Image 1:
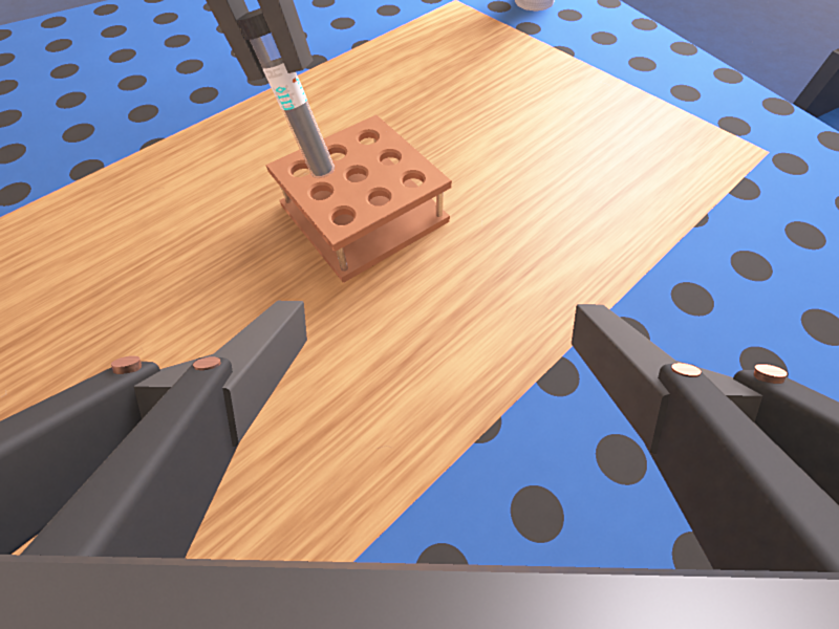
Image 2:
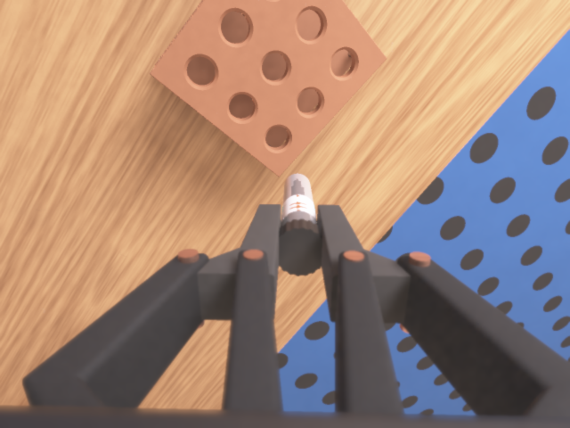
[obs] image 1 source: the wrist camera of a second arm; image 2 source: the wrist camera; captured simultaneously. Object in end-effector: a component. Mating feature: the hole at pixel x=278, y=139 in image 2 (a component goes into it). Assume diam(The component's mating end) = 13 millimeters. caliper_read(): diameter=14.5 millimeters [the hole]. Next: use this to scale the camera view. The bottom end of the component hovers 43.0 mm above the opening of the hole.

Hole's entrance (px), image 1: x=342, y=215
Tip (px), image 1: x=323, y=172
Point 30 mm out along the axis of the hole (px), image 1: x=333, y=178
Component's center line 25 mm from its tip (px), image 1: x=304, y=127
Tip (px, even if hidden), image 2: x=297, y=185
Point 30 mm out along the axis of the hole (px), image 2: x=290, y=156
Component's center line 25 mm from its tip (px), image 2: x=297, y=201
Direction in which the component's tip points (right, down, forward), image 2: [0.02, -0.35, 0.94]
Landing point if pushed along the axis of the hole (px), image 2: x=278, y=156
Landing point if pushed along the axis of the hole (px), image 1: x=337, y=227
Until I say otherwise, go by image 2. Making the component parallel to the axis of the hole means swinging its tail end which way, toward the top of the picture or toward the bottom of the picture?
Down
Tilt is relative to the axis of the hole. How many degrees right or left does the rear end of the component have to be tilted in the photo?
15° right.
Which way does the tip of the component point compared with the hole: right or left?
Right
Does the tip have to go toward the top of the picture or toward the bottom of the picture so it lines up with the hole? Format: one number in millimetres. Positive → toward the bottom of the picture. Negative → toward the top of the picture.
-11
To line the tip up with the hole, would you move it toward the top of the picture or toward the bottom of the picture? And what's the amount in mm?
11 mm up
